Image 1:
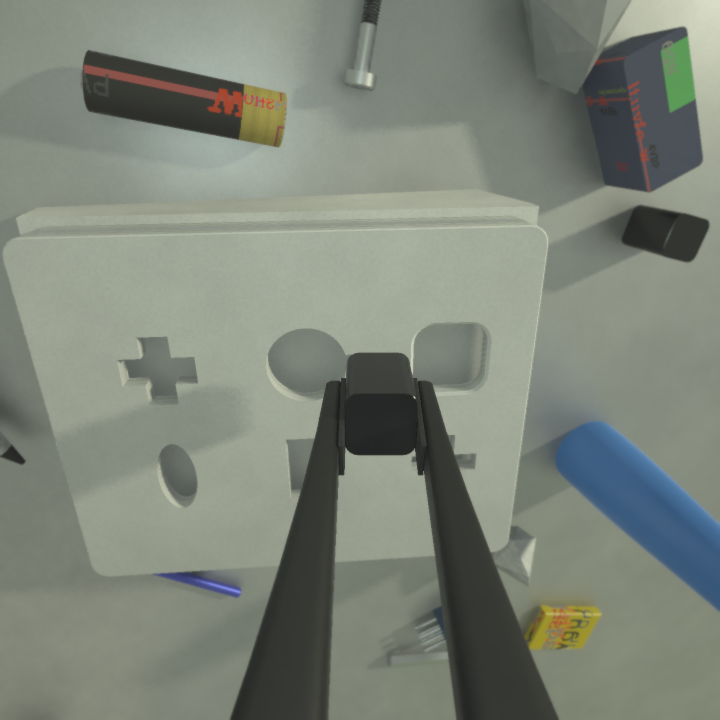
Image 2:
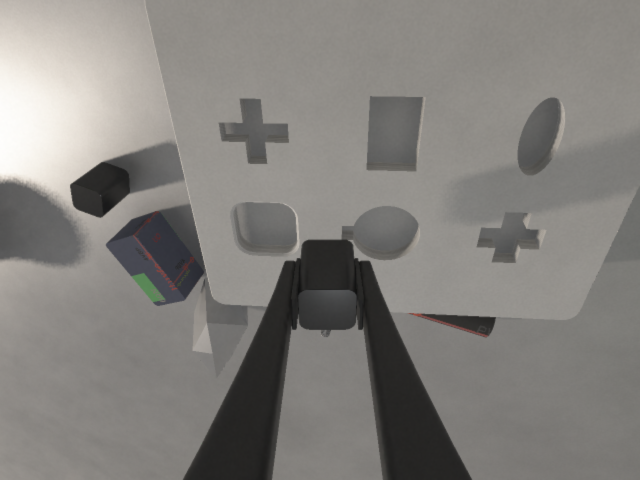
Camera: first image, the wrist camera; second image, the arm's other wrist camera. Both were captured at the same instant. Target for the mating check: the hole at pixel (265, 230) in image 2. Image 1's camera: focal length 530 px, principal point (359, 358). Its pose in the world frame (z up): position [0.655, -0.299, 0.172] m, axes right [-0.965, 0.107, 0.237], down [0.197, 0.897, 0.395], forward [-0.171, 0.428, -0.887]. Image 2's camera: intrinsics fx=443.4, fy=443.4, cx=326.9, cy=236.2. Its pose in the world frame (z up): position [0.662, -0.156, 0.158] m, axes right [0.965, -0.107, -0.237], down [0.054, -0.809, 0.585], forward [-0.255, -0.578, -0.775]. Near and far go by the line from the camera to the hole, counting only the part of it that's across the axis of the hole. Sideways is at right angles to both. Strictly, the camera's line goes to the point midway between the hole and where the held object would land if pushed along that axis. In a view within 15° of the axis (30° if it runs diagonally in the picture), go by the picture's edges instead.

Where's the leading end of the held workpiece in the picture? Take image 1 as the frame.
(377, 380)
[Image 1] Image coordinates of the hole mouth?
(450, 360)
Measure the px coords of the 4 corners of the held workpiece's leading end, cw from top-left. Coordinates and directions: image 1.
(346, 352), (410, 352), (407, 407), (347, 407)
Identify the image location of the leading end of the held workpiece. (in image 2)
(327, 259)
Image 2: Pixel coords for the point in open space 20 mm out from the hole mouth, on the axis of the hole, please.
(252, 271)
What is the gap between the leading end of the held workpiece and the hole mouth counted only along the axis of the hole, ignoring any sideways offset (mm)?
12.3
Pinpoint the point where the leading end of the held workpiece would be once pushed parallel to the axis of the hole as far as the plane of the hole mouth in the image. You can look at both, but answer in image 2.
(330, 234)
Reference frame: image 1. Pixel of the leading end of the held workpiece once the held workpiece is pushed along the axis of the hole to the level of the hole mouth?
(373, 360)
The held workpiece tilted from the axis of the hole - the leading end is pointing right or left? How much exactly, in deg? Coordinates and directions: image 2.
4 degrees left
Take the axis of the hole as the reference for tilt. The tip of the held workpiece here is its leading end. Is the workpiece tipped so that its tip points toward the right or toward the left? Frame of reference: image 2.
Its tip points toward the left.
